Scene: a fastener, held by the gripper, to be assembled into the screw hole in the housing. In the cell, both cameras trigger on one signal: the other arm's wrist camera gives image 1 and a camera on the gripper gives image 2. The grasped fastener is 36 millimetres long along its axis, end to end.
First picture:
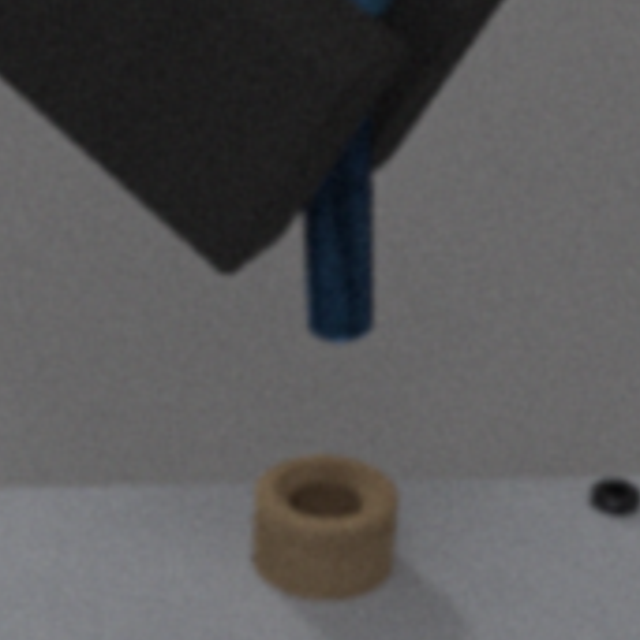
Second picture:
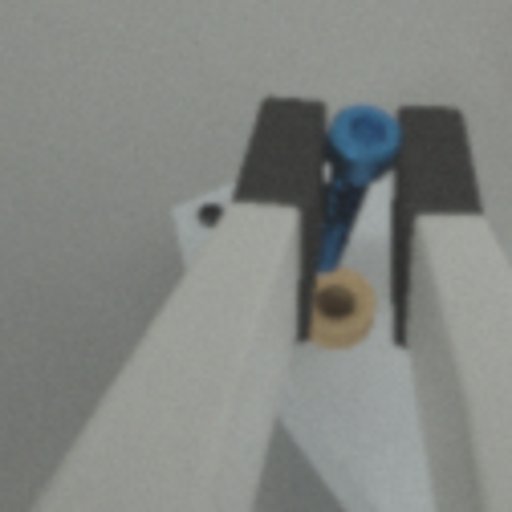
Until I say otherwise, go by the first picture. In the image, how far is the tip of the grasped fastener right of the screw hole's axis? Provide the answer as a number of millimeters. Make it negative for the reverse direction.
0.3
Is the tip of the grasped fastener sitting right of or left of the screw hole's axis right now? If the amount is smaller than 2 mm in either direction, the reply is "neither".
neither
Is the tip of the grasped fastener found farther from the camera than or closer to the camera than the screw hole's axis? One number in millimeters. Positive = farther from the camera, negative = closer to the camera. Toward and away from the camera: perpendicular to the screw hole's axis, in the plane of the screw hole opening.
2.5
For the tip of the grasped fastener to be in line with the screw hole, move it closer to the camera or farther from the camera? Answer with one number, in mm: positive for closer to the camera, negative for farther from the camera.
2.5
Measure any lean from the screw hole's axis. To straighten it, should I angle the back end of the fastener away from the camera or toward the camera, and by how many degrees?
Away from the camera, 8 degrees
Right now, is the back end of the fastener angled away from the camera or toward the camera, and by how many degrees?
Toward the camera, 8 degrees
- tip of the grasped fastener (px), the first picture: (340, 324)
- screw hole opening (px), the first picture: (326, 490)
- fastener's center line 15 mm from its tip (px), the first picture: (336, 174)
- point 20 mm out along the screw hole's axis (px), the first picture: (339, 290)
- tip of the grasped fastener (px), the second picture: (320, 259)
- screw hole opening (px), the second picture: (336, 298)
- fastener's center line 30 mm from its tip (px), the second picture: (358, 157)
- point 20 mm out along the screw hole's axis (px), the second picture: (337, 241)
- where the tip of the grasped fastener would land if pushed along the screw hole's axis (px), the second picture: (321, 301)
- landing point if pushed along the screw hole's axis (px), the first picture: (330, 475)
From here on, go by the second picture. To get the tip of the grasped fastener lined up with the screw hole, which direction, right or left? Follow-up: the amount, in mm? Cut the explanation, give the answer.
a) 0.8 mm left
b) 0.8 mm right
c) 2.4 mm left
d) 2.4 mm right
d
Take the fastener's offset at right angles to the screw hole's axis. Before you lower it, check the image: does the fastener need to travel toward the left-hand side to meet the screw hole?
No
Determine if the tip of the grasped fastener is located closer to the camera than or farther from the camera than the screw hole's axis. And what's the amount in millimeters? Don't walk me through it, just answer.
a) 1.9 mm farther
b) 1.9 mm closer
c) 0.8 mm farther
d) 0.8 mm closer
d
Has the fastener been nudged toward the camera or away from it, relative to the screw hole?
Toward it
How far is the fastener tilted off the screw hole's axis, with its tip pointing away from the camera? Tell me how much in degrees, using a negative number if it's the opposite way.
1
